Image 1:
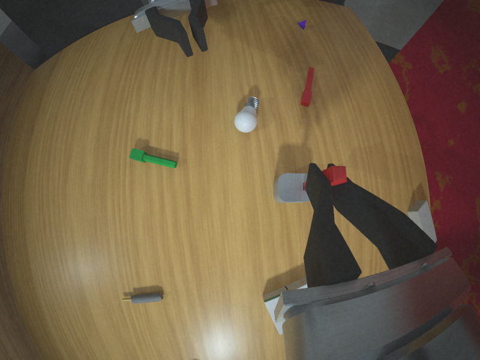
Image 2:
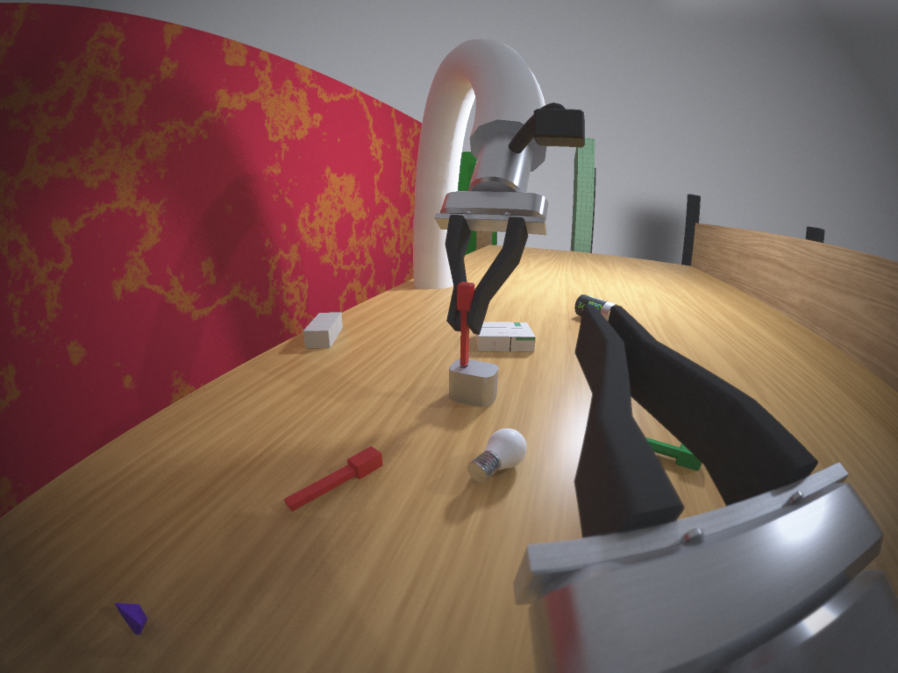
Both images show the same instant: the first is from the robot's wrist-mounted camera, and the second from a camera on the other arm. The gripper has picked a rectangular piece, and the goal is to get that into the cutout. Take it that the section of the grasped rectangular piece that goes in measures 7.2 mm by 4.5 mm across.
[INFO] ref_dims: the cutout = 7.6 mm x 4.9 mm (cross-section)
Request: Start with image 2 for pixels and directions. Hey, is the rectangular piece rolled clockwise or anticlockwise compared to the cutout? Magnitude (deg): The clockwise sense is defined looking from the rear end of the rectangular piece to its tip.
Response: Hard to tell from this view: probably between 10.0° clockwise and 21.0° anticlockwise. A closer look or another angle would help.
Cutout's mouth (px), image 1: (305, 186)
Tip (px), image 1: (306, 186)
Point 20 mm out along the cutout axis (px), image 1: (313, 183)
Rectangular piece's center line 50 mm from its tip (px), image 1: (329, 177)
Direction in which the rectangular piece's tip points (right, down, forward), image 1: [0.00, 0.15, 0.99]
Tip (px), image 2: (464, 364)
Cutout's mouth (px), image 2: (464, 366)
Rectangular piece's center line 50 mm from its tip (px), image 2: (465, 303)
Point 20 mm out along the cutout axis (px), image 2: (464, 342)
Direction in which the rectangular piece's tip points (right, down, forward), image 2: [-0.01, 0.94, 0.35]
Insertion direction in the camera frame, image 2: [-0.01, 0.94, 0.34]
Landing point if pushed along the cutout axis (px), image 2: (464, 366)
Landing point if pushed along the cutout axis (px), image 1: (305, 186)
